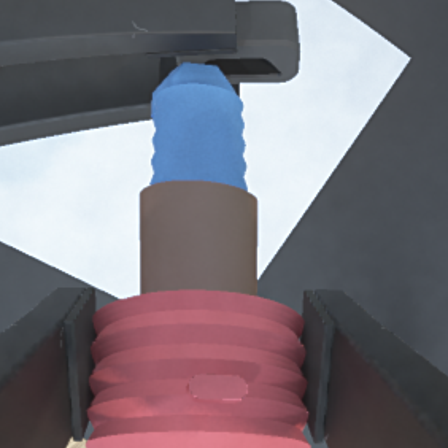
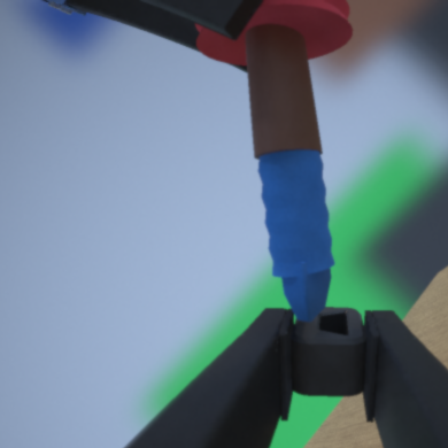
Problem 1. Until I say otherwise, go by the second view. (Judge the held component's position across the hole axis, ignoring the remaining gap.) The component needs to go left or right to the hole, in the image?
Right
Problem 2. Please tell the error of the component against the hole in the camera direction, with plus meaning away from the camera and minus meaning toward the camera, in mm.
-10.0 mm
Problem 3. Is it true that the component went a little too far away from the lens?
No
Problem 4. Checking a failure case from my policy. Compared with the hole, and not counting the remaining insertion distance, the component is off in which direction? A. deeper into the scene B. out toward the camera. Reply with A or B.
B
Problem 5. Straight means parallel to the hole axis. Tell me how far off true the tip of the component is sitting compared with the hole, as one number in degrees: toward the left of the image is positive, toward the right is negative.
-8°
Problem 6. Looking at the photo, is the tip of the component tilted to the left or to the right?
To the right.
